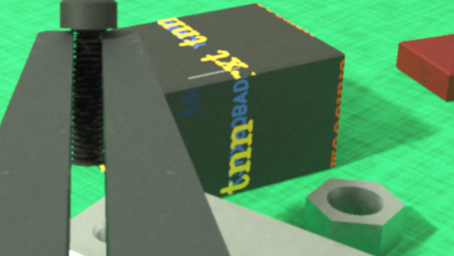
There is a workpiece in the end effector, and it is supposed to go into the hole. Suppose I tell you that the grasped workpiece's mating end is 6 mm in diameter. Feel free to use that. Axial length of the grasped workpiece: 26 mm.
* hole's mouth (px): (116, 231)
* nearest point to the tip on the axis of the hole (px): (117, 172)
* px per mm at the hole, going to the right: 6.1
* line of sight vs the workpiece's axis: 80°
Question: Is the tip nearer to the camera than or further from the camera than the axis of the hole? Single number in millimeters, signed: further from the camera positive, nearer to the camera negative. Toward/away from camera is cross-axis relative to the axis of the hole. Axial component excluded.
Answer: +3
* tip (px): (88, 163)
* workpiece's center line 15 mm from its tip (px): (88, 70)
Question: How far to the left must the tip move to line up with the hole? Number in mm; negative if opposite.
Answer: -5
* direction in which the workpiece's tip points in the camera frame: [0.00, 1.00, 0.08]
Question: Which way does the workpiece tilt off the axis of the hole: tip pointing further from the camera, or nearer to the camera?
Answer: nearer
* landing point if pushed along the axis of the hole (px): (88, 222)
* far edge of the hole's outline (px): (116, 220)
